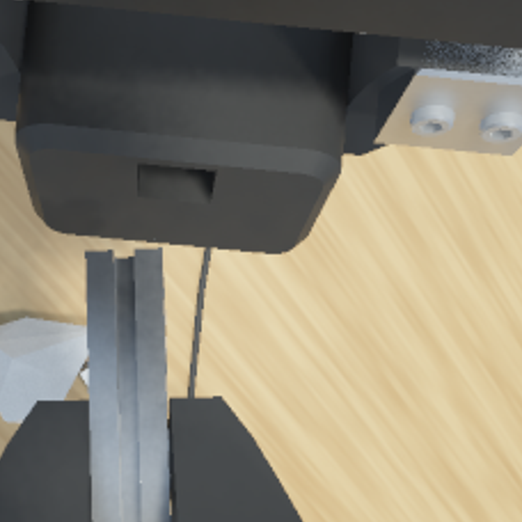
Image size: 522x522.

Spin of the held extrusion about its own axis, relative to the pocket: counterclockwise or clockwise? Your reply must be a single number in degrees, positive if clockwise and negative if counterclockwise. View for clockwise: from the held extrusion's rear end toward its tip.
-4
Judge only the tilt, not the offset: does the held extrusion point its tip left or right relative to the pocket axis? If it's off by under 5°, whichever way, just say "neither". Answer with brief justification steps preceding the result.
Tip at (126, 262)
30 mm back along its center line: (132, 484)
If it were straight, that would be at (105, 483)
The difference has a component of 27.4 px right
At about 7.51 px/mm, that's 27.4 / 7.51 = 3.6 mm
Its rear end leans asin(3.6 / 30) = 7° that way, so its tip points left
Answer: Left
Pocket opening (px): (175, 184)
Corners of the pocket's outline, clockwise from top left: (137, 163), (216, 171), (210, 204), (137, 196)
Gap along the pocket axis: 11.2 mm
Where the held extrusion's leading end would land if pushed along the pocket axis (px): (134, 181)
